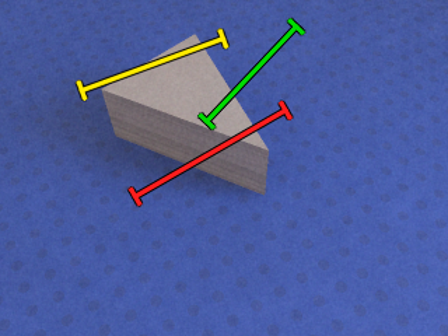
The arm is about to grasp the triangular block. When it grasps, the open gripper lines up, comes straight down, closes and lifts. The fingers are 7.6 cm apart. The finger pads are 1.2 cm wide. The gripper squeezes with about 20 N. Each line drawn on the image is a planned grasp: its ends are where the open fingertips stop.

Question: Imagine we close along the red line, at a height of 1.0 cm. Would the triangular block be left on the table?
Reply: No.
